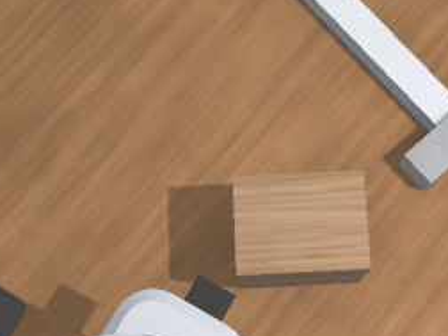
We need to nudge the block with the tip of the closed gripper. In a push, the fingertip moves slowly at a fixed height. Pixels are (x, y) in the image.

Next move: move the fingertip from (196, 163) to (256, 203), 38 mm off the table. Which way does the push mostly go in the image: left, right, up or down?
right

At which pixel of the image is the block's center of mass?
(299, 232)

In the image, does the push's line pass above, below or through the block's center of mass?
Through it

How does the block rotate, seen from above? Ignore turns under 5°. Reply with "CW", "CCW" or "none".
none
